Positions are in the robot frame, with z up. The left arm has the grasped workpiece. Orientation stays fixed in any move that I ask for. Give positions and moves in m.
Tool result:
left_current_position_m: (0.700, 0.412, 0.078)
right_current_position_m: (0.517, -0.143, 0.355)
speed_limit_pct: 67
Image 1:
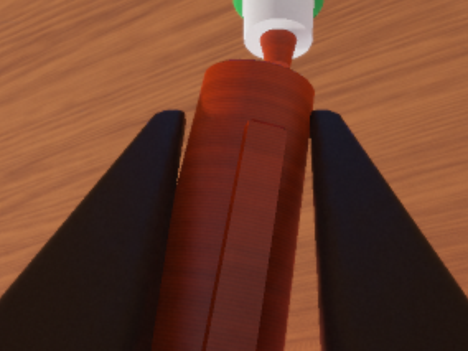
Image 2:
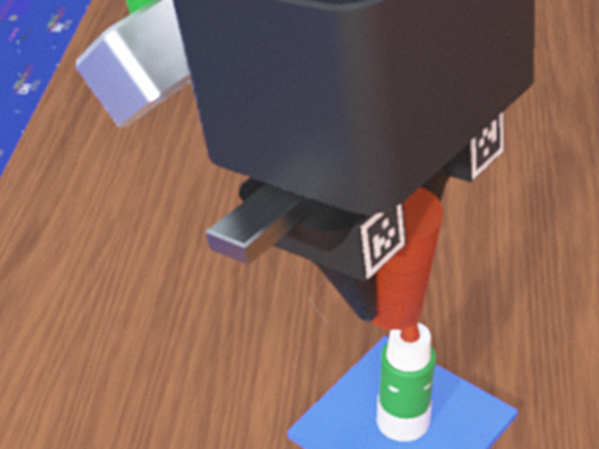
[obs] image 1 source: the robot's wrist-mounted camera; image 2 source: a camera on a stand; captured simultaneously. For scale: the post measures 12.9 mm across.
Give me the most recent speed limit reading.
67%
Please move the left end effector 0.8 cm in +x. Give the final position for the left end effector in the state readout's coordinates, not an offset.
(0.708, 0.412, 0.078)
